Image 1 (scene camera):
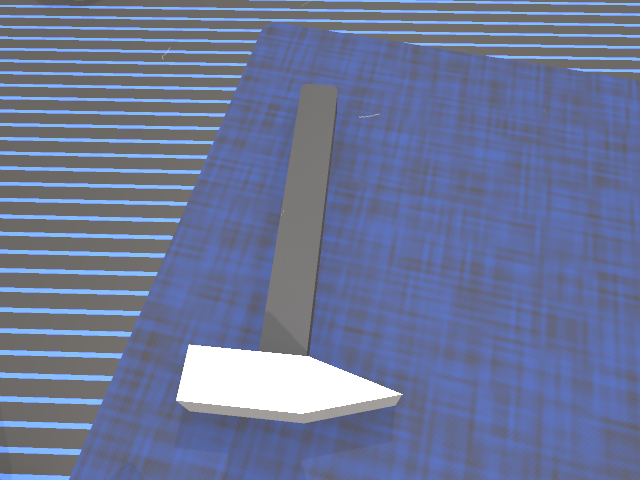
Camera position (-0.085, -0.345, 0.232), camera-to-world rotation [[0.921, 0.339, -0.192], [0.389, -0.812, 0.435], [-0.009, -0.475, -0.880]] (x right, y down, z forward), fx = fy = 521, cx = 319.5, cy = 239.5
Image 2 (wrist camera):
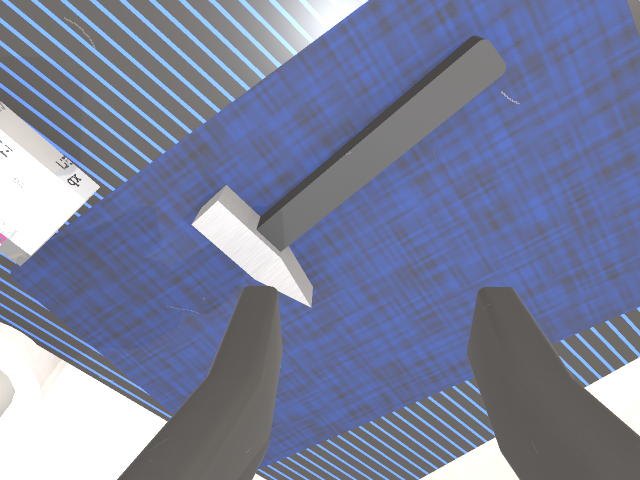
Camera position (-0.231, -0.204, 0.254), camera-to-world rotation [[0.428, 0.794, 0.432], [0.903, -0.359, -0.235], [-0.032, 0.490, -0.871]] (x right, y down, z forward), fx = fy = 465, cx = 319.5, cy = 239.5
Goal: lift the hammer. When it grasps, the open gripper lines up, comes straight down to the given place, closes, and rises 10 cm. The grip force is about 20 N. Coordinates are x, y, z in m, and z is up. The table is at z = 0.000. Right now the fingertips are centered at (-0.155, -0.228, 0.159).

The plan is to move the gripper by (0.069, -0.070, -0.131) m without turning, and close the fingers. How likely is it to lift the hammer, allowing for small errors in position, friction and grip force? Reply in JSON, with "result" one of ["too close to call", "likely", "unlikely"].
{"result": "unlikely"}

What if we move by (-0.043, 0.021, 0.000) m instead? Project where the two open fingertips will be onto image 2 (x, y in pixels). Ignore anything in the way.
(274, 148) and (511, 146)

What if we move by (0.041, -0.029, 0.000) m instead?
(261, 444) and (420, 447)
